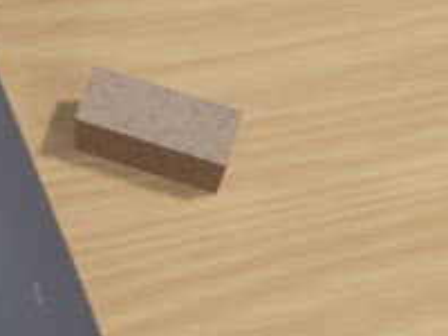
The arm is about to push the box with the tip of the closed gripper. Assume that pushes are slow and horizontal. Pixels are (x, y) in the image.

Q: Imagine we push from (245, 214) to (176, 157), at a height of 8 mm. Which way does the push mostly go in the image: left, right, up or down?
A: left

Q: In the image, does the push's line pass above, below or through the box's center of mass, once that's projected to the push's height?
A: Through it

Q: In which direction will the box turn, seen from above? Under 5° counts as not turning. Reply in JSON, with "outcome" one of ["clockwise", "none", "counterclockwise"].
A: {"outcome": "none"}
